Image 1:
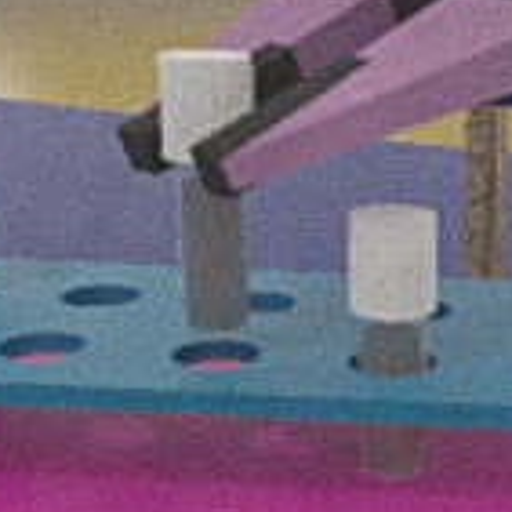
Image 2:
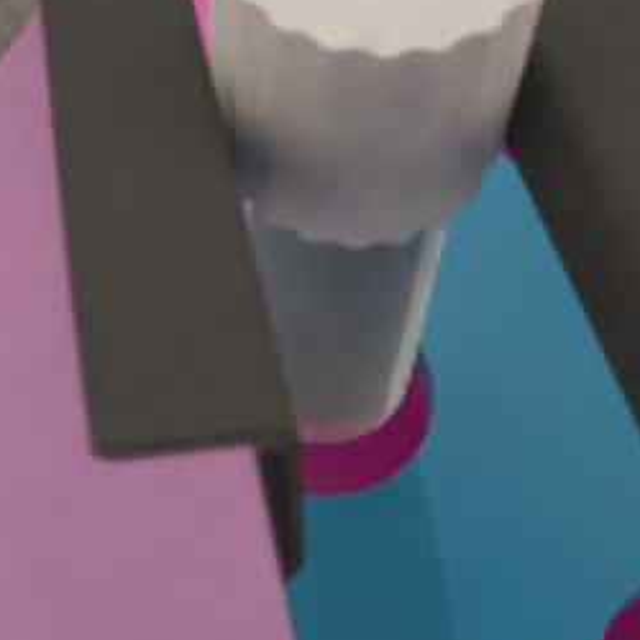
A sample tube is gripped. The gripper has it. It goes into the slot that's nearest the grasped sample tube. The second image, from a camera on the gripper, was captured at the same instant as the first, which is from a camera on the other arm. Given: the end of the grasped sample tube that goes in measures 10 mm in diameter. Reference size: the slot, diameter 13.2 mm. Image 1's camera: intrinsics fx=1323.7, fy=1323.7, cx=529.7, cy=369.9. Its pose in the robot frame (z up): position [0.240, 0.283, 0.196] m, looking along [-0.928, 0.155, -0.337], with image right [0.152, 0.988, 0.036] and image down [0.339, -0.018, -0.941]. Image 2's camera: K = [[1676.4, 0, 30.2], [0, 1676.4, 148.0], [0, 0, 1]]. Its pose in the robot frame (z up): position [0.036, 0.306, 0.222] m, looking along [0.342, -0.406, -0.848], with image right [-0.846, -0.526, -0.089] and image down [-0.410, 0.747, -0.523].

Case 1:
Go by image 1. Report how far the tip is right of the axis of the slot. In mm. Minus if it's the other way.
0
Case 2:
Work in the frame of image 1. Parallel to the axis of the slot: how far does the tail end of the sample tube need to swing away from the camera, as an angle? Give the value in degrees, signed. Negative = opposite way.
0.0
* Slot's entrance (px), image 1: (216, 353)
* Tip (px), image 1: (217, 329)
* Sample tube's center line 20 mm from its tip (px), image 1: (211, 196)
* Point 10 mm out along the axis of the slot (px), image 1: (212, 289)
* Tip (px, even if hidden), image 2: (318, 366)
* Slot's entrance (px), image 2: (319, 388)
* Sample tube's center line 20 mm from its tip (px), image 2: (343, 188)
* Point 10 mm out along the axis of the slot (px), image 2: (329, 313)
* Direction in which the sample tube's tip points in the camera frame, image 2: [0.09, 0.52, 0.85]
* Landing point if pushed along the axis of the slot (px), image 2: (314, 393)
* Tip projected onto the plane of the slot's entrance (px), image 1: (218, 353)
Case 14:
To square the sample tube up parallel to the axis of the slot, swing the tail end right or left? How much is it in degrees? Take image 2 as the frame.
0.0 deg
